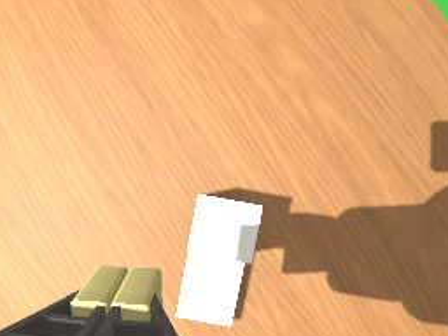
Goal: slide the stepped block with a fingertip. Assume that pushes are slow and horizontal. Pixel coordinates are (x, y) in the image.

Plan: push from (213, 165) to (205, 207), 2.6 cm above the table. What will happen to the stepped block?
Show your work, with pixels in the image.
In the image, it goes mostly down.
The center of mass is at (219, 245).
The push's line passes left of the center of mass.
Pushing down, left of the center of mass, turns it counterclockwise.
Answer: It slides, and turns counterclockwise by about 15° (seen from above).
